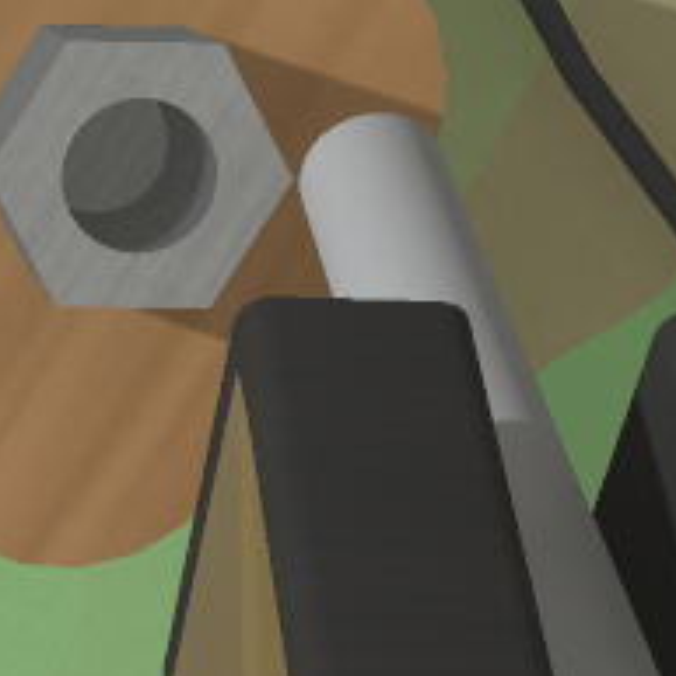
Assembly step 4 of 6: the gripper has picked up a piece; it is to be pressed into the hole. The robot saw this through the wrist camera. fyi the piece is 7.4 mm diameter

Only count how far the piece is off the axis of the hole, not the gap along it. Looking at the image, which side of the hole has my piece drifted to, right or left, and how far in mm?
Right, 10.8 mm

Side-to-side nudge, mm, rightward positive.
-10.8 mm

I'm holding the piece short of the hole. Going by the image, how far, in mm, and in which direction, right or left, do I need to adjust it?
10.8 mm, left

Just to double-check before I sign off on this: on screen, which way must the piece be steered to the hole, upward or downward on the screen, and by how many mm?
Downward, 0.9 mm

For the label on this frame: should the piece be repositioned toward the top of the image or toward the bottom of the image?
Bottom

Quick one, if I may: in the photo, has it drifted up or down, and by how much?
Up, 0.9 mm

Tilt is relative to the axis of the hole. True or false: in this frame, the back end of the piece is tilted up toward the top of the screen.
False

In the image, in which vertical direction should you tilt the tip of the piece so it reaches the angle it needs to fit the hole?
Down
